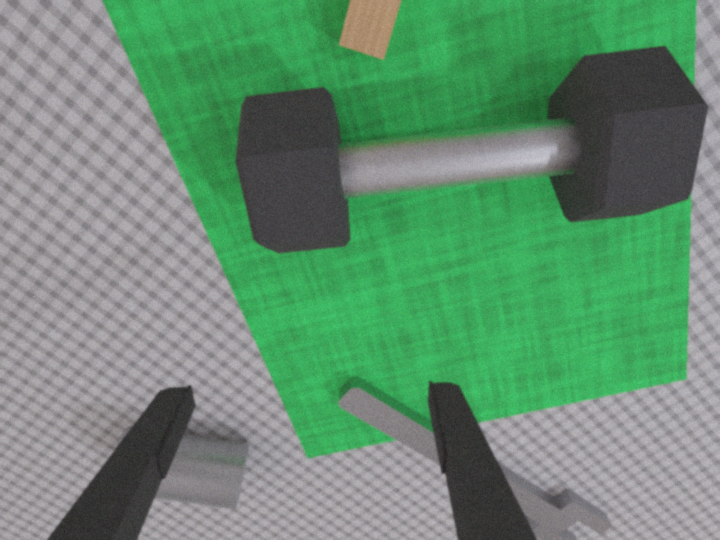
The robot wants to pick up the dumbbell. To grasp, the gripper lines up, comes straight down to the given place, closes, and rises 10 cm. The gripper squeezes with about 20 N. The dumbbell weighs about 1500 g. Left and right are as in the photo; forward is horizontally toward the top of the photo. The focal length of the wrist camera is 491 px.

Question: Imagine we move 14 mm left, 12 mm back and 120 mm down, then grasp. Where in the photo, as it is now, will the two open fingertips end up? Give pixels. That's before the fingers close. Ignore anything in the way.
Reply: [248, 227] and [356, 225]

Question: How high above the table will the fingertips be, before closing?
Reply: 51 mm

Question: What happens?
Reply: It slips out of the fingers as they lift.
